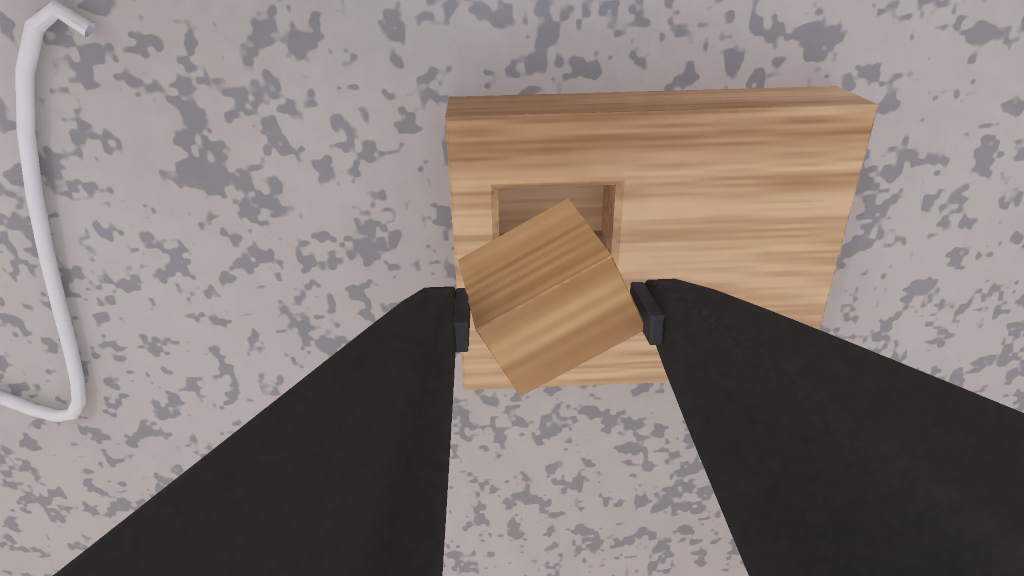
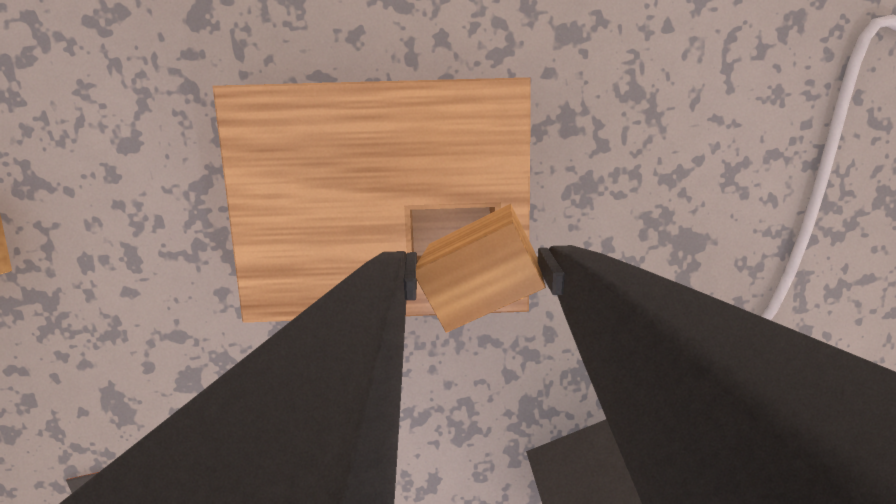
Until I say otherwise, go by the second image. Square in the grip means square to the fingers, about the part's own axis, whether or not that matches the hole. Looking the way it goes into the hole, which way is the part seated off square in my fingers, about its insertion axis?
Counterclockwise

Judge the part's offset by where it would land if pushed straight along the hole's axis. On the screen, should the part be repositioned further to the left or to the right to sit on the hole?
It should be repositioned further to the left.

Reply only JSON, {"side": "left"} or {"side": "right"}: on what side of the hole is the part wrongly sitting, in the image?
{"side": "right"}

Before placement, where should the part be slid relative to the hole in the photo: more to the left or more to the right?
It should be slid more to the left.

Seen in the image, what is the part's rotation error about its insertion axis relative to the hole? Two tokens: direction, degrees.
anticlockwise 26

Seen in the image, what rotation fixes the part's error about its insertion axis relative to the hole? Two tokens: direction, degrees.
clockwise 26

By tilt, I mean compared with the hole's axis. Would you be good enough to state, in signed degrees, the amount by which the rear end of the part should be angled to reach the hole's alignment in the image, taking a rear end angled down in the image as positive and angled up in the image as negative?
-2°

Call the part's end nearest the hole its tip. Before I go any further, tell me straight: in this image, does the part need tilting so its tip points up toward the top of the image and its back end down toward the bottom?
No

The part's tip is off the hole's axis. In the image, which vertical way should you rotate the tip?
Down

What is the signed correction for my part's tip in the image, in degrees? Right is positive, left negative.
-8°
